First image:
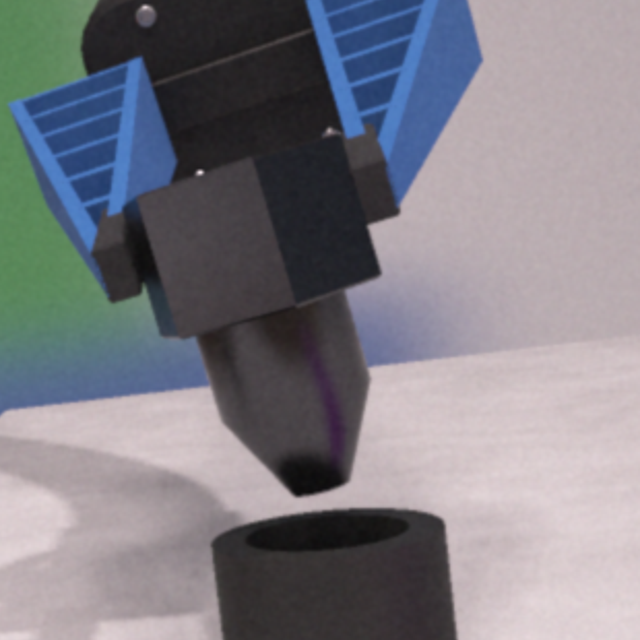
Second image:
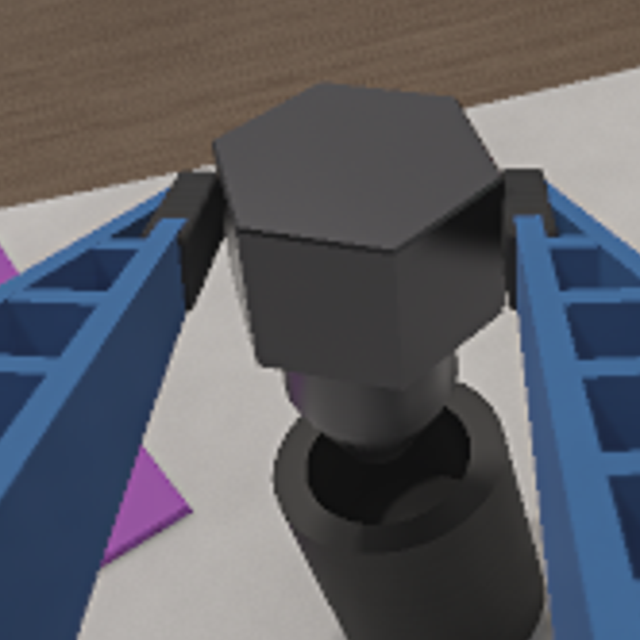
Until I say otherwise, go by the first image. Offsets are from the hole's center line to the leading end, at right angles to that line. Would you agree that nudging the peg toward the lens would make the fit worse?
No

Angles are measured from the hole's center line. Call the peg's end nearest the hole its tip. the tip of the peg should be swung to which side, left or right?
left
